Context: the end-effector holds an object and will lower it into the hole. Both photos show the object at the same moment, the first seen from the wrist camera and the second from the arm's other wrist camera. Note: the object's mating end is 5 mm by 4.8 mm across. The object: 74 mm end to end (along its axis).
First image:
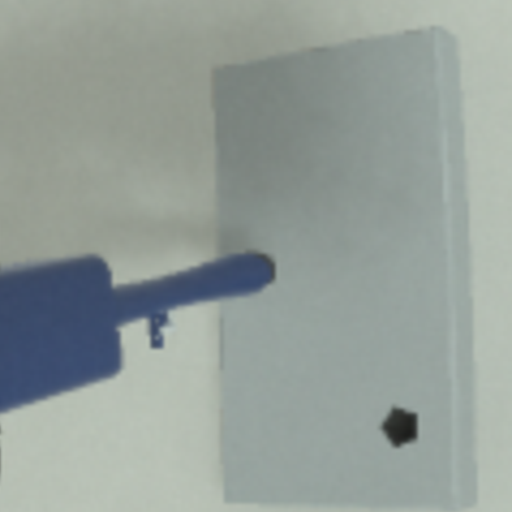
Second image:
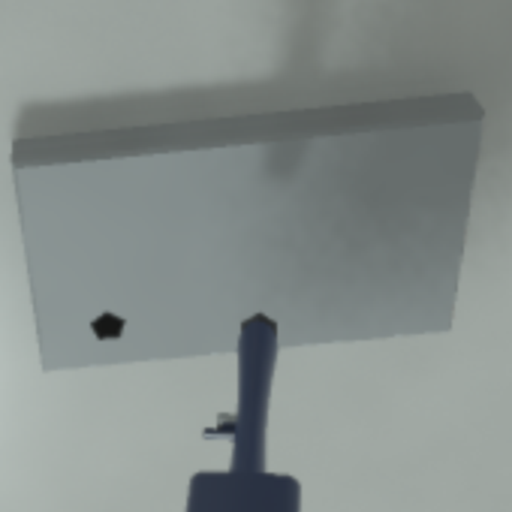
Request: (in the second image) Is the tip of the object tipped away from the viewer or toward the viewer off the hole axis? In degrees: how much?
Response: 3° away
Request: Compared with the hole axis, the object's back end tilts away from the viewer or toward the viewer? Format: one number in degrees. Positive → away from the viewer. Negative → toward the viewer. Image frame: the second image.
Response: -3
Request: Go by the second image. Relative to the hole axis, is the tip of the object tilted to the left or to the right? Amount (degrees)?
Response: 11° right
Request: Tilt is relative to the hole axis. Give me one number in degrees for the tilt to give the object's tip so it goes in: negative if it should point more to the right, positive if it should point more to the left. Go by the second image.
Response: +11°
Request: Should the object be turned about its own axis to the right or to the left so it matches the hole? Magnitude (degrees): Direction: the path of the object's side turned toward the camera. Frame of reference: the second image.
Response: Unclear from this view: probably between 11° left and 17° right. A closer look or another angle would help.
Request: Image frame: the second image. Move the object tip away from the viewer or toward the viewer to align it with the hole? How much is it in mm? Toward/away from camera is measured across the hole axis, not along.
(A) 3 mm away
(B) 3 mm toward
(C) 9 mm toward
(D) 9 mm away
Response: D
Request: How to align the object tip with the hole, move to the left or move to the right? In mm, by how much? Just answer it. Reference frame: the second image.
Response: 23 mm left
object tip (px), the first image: (261, 269)
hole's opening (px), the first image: (400, 427)
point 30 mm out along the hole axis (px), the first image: (295, 439)
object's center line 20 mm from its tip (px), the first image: (172, 291)
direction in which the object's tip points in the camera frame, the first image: [0.57, -0.18, 0.80]
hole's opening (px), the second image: (108, 326)
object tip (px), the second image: (259, 326)
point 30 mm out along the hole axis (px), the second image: (119, 450)
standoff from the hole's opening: 19 mm
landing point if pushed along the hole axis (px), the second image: (240, 256)
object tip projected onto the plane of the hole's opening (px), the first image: (327, 278)
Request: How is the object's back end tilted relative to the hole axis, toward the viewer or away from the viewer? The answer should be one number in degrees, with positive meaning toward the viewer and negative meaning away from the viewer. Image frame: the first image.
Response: -1
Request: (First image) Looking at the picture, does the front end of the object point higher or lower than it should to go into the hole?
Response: higher
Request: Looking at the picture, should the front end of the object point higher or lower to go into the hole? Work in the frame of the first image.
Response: lower
